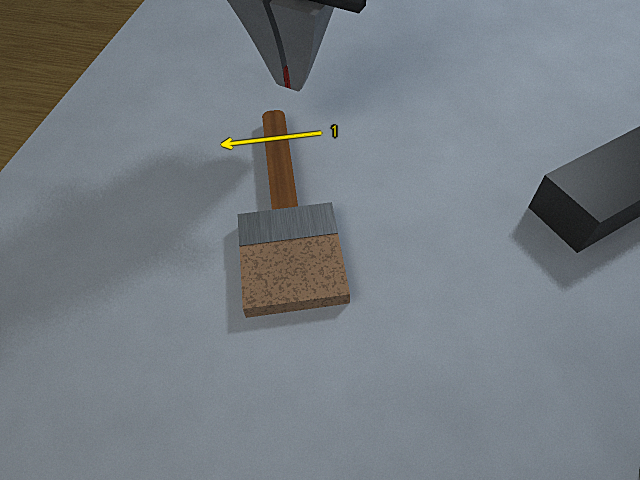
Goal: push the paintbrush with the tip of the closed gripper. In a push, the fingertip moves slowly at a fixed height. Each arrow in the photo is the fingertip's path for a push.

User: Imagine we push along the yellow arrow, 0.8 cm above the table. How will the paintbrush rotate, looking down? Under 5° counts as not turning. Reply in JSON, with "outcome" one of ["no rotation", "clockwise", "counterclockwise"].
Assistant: {"outcome": "counterclockwise"}
